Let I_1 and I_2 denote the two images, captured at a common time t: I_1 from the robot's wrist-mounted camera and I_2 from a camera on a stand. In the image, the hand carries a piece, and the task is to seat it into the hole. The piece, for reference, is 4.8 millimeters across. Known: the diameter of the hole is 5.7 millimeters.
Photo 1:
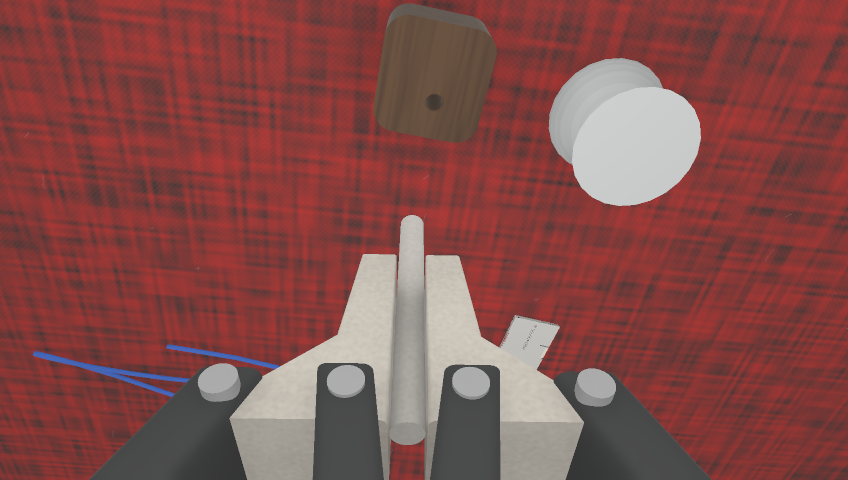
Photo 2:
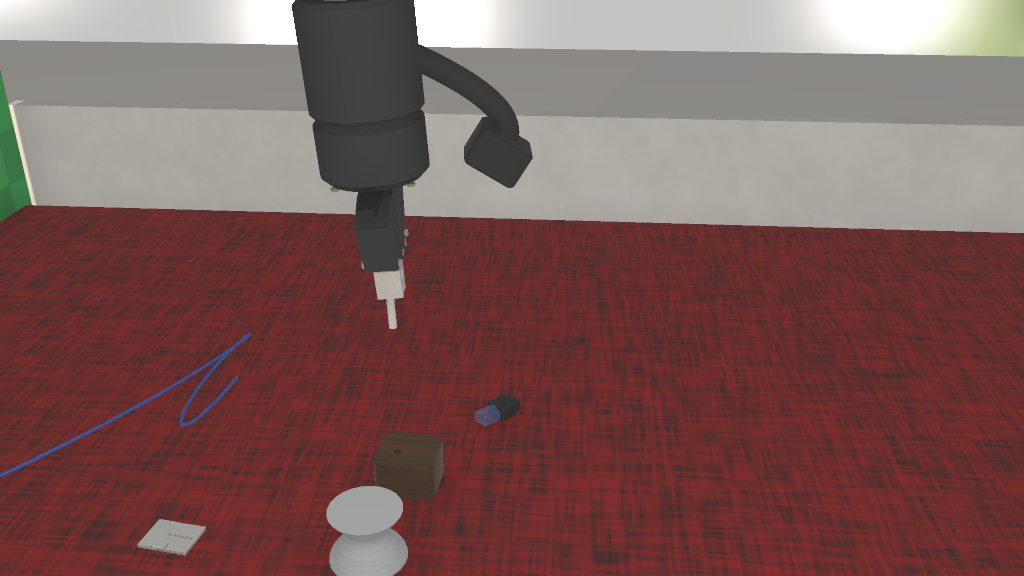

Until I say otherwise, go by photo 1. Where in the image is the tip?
(412, 224)
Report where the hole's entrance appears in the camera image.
(434, 102)
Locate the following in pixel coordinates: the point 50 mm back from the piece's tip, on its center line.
(407, 421)
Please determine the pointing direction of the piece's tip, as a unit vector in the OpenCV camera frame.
[0.00, -0.56, 0.83]
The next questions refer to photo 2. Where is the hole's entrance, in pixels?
(397, 451)
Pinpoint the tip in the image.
(393, 327)
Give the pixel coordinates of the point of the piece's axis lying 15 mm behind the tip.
(390, 305)
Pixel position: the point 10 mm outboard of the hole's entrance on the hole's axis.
(396, 438)
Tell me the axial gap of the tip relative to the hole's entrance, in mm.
87.4 mm
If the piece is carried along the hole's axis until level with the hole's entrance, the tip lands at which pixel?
(400, 444)
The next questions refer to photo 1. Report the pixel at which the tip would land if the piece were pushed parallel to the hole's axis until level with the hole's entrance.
(414, 99)
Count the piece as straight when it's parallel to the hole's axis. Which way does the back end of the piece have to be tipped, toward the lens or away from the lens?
Toward the lens
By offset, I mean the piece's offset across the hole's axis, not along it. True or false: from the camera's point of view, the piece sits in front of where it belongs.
True
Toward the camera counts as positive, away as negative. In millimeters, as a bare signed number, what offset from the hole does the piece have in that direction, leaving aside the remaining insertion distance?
1.5
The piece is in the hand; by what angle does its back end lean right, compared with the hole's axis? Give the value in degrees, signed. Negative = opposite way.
0
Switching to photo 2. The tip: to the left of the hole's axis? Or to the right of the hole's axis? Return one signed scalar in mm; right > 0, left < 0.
2.0
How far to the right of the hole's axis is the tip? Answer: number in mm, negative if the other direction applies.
2.0
